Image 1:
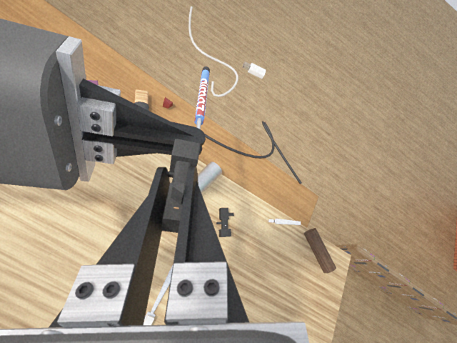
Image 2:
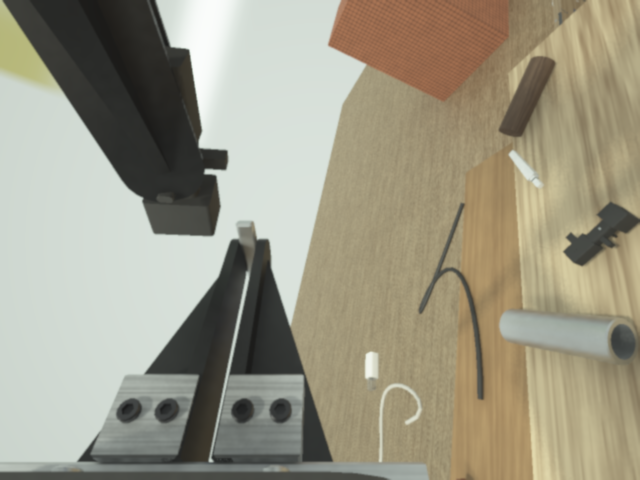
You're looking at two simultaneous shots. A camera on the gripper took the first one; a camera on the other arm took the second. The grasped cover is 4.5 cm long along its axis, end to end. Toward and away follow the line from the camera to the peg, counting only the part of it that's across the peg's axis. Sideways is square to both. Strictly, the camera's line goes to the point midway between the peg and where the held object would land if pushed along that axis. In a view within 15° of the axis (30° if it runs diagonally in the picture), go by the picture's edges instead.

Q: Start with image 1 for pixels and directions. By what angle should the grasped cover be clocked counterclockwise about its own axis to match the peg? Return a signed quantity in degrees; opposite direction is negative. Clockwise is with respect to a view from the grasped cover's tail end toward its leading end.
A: 0
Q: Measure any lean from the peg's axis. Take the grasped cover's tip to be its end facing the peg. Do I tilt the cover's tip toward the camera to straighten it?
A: No.
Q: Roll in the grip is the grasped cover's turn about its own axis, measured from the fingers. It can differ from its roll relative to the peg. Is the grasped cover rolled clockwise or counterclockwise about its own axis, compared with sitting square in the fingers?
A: Clockwise
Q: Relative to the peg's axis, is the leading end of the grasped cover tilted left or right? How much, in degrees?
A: 0°
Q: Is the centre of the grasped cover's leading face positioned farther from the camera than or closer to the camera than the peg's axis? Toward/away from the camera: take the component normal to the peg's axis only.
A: Closer
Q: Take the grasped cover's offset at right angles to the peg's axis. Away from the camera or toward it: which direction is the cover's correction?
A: Away from the camera.
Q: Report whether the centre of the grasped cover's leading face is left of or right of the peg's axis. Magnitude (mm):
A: Left, 5.4 mm
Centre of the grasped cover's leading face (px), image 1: (186, 150)
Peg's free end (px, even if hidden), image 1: (193, 160)
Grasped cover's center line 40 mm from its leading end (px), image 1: (174, 216)
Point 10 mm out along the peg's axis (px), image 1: (192, 172)
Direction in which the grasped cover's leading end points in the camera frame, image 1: [0.03, -0.80, 0.60]
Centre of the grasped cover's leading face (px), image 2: (188, 219)
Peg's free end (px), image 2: (244, 222)
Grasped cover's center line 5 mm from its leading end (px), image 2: (185, 206)
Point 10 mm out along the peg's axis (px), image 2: (239, 198)
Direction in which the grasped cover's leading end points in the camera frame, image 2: [-0.11, 0.67, 0.73]
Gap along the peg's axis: 7.6 mm
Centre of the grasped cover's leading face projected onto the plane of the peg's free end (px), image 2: (195, 237)
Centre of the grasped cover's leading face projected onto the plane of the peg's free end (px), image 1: (187, 141)
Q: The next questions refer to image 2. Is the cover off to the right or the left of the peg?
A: It's off to the left.
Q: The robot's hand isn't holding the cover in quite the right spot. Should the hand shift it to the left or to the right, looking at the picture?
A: It should shift it to the right.
